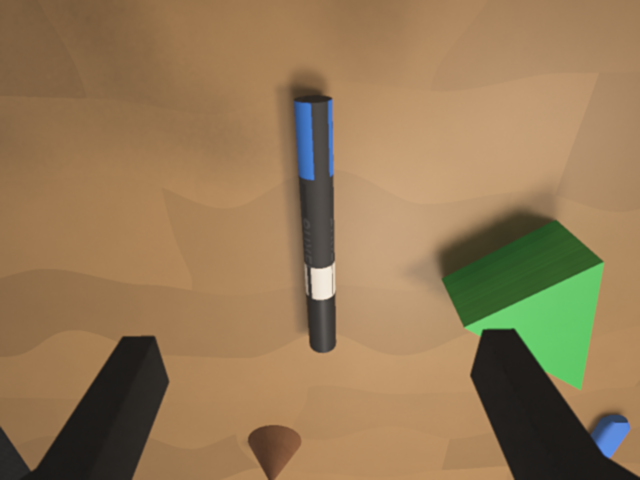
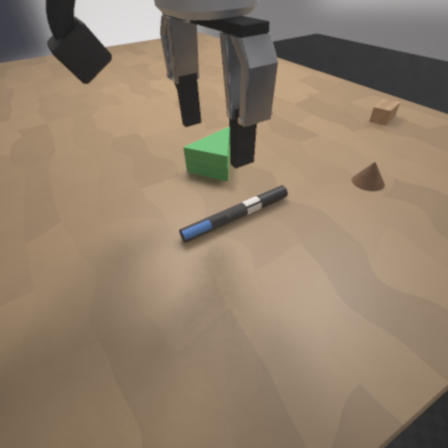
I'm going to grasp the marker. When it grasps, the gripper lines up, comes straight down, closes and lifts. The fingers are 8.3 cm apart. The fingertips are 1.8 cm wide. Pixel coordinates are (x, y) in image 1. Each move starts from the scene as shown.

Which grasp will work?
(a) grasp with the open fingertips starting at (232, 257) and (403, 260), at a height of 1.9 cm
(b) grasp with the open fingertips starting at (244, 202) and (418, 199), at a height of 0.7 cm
(b)

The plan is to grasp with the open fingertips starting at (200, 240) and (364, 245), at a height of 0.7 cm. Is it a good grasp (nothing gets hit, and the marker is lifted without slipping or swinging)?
Yes.

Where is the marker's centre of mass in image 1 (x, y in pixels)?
(318, 243)

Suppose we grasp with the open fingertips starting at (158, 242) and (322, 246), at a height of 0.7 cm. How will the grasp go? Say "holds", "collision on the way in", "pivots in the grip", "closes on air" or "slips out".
collision on the way in

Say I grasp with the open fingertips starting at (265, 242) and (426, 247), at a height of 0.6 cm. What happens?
It's held firmly, and lifts cleanly.

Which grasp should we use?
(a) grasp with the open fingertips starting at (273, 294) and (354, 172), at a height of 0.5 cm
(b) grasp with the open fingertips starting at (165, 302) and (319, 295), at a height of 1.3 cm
(a)

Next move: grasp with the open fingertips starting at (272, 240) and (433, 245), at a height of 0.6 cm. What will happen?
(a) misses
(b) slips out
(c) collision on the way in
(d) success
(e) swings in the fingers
d

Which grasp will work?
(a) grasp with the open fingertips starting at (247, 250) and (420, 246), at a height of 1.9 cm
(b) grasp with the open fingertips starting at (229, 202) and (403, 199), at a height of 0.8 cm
(b)
